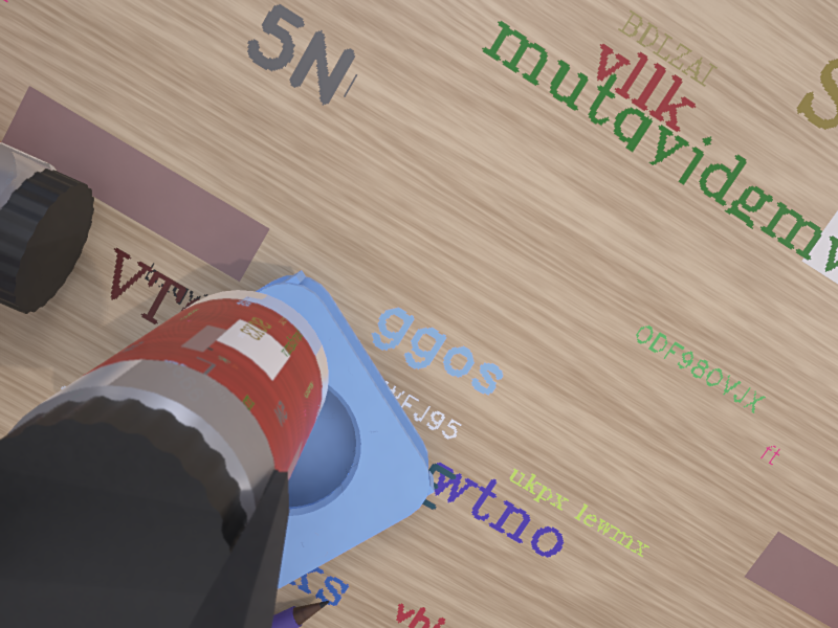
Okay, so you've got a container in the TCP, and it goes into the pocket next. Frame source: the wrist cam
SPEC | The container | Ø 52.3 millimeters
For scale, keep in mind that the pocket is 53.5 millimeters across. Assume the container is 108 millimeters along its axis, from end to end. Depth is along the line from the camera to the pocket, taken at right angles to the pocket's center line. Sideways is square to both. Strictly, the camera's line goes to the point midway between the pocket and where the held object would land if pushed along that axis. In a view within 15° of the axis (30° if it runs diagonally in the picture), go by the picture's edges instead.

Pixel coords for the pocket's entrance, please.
(284, 444)
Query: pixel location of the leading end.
(245, 371)
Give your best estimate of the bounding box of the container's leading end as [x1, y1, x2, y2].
[168, 296, 322, 444]
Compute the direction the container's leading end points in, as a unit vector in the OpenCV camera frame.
[0.04, -0.22, 0.97]
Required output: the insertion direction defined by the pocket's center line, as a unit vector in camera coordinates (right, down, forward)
[0.00, -0.19, 0.98]
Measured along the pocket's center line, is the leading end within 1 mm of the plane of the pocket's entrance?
No
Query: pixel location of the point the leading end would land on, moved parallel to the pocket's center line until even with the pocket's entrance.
(270, 340)
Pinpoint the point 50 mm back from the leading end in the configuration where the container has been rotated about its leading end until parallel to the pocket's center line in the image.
(201, 426)
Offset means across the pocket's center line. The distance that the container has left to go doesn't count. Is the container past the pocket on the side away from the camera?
No
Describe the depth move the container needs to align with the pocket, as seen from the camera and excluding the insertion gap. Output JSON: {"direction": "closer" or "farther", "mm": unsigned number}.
{"direction": "farther", "mm": 33}
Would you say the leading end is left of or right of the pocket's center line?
Left
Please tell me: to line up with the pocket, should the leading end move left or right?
Right
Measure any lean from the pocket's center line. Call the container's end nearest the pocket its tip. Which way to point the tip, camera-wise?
Away from the camera.
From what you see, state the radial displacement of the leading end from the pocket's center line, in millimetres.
40 mm
